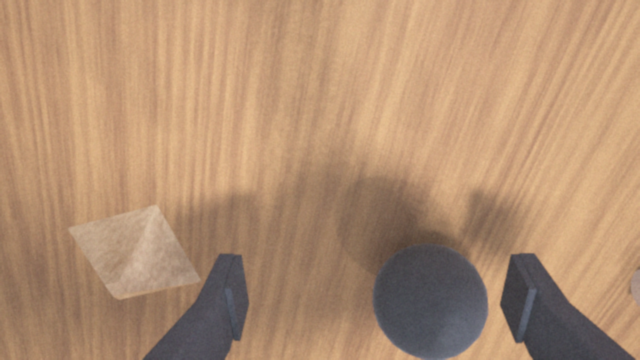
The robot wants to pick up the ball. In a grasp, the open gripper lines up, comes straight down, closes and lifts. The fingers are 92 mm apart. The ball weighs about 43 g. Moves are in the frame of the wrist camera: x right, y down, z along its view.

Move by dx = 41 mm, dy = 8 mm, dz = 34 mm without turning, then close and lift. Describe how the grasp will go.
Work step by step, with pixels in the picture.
Open fingertips: (351, 281) and (567, 281)
Their height above the table: 31 mm
Way in: clear.
The fingers overlap it by 20 mm from their tips.
Width at the pads: 48 mm
Once gripped, the pads press on it about 15° from head-on.
Weight: about 43 g
Center of mass: (428, 299), 14 mm horizontally from the middle of where it's gripped
The pads can hold that.
Answer: It's held firmly, and lifts cleanly.
